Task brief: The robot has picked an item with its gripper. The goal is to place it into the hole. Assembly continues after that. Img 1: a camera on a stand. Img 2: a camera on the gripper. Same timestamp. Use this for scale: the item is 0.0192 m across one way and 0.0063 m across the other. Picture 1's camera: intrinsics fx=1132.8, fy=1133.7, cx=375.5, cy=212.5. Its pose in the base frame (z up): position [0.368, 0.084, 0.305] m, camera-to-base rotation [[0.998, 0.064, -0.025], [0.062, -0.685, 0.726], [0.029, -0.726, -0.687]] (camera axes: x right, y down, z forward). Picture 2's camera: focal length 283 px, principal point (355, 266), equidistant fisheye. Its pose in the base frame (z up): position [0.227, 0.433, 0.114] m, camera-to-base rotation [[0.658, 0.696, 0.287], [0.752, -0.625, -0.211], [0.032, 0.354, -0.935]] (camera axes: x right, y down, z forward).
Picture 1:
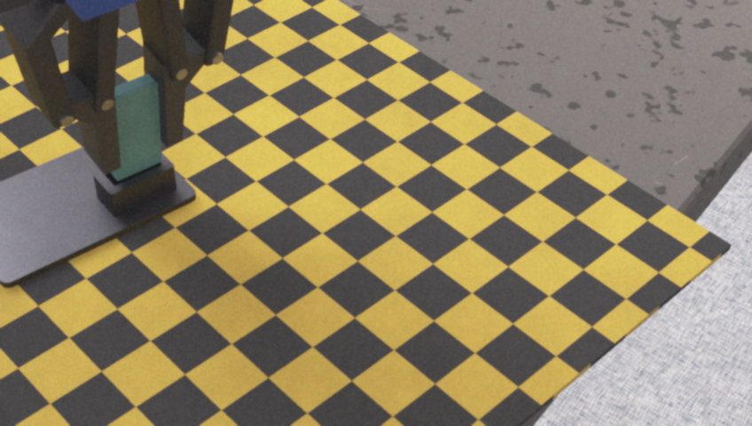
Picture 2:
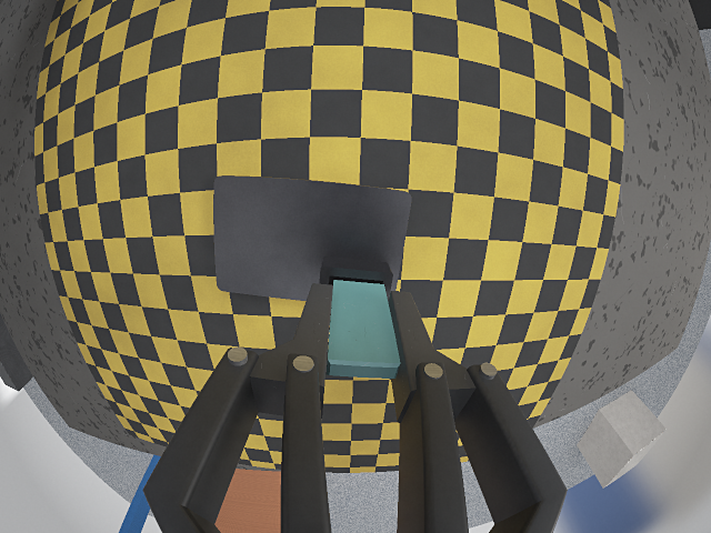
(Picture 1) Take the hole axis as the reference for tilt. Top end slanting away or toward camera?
toward
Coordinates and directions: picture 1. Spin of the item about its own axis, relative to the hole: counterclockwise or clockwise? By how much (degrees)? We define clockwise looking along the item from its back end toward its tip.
0°
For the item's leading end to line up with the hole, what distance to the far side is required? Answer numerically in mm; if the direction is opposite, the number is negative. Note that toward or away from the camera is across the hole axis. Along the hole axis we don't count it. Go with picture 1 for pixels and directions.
-0.6
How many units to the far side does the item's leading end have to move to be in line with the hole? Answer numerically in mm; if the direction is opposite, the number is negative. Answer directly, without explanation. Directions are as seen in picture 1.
-0.6
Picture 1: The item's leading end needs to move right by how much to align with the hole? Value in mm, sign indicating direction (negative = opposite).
-0.9
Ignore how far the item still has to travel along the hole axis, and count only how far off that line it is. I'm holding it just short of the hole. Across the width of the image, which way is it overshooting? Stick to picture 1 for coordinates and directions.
To the right.
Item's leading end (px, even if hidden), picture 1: (135, 167)
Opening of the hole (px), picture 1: (133, 169)
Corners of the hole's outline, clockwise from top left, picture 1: (104, 175), (152, 154), (162, 164), (114, 186)
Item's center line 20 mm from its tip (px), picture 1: (133, 130)
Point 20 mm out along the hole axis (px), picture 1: (127, 129)
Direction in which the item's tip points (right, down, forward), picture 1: [-0.11, 0.66, 0.74]
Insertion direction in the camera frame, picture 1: [-0.03, 0.73, 0.69]
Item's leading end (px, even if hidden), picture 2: (358, 287)
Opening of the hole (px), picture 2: (355, 287)
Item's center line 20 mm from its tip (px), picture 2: (360, 320)
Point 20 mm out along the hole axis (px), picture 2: (357, 313)
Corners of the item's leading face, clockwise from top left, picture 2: (335, 280), (381, 284), (379, 294), (334, 290)
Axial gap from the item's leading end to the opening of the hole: 0.5 mm
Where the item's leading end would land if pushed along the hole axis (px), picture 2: (358, 287)
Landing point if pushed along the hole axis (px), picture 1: (135, 168)
